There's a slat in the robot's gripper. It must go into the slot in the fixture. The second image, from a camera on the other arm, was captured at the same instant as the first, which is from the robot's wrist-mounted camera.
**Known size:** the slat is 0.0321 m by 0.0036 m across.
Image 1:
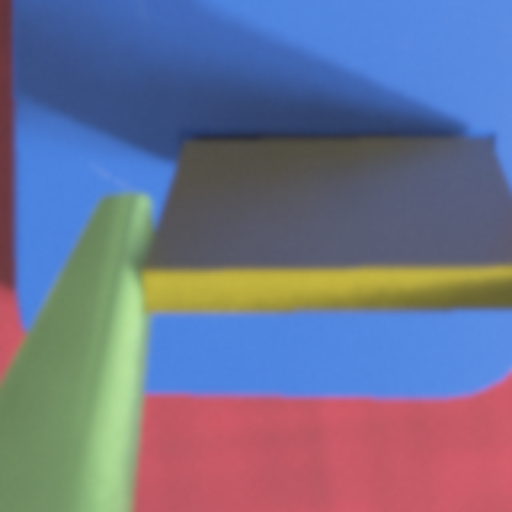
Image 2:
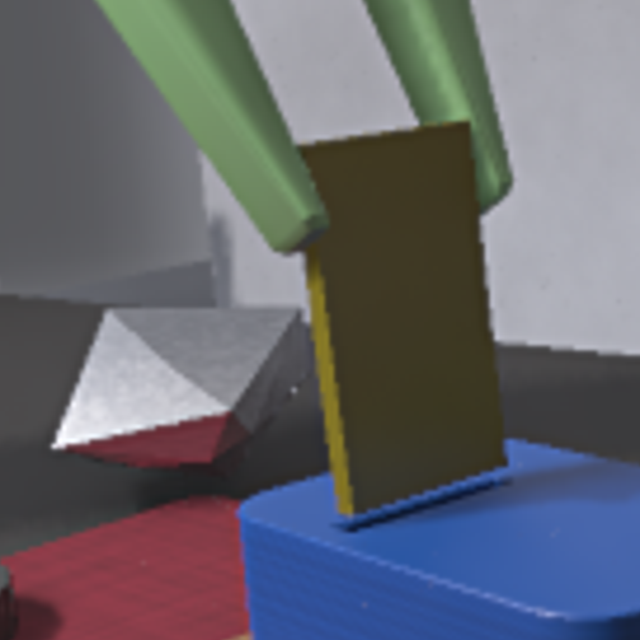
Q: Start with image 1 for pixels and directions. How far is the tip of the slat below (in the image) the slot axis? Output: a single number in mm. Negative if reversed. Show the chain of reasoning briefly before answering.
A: Tip at [336, 155], slot at [336, 154]
Gap along the axis ≈ 2.2 mm
Pushed straight in, it lands at [336, 152]
Its miss has a component of 1.3 px up in the image
Scale that way ≈ 9.29 px/mm
Offset = 1.3 / 9.29 = 0.1 mm
Answer: -0.1

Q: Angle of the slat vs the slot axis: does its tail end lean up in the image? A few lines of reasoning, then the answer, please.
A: Tip at [336, 155]
50 mm back along its center line: [340, 276]
If it were straight, that would be at [336, 233]
The difference has a component of 43.5 px down in the image
At about 12.04 px/mm, that's 43.5 / 12.04 = 3.6 mm
Its tail end leans asin(3.6 / 50) = 4° that way, so its tip points up in the image
Answer: no

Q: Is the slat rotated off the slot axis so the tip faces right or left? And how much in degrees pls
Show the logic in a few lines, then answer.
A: Tip at [336, 155]
50 mm back along its center line: [340, 276]
If it were straight, that would be at [336, 233]
The difference has a component of 4.6 px right
At about 12.24 px/mm, that's 4.6 / 12.24 = 0.4 mm
Its tail end leans asin(0.4 / 50) = 0° that way
Answer: 0°

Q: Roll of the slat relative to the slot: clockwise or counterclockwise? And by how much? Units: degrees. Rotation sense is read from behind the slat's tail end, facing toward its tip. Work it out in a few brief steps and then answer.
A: Across its tip, its midline runs from [184, 157] to [489, 152]
Matched to the slot, that would run from [184, 154] to [489, 156]
So it's rolled about 1° counterclockwise
Answer: counterclockwise, 1°
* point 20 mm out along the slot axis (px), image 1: [336, 180]
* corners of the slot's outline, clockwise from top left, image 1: [184, 134], [489, 136], [489, 173], [184, 171]
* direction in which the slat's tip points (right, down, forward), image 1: [0.08, -0.17, 0.98]
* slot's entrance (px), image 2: [426, 503]
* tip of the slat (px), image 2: [425, 489]
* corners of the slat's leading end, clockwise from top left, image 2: [338, 514], [492, 464], [508, 466], [353, 517]
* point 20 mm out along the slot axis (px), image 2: [417, 377]
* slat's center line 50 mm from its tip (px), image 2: [385, 162]
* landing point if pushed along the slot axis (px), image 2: [426, 503]
